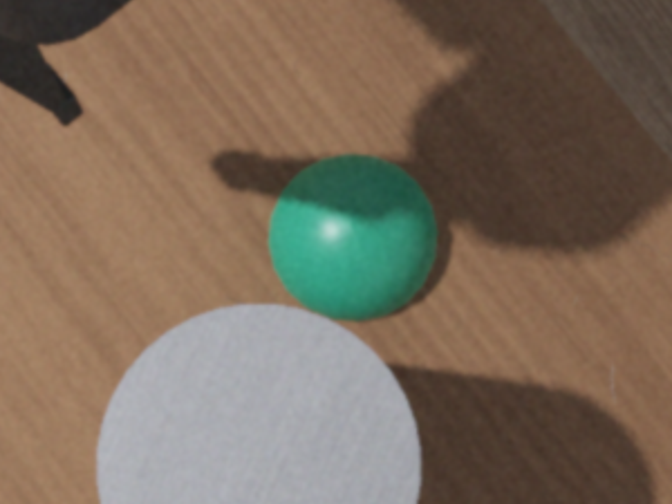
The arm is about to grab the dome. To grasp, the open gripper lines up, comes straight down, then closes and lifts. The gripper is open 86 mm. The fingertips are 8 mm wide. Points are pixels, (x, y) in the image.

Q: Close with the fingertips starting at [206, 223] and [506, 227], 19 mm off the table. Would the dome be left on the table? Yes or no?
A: Yes
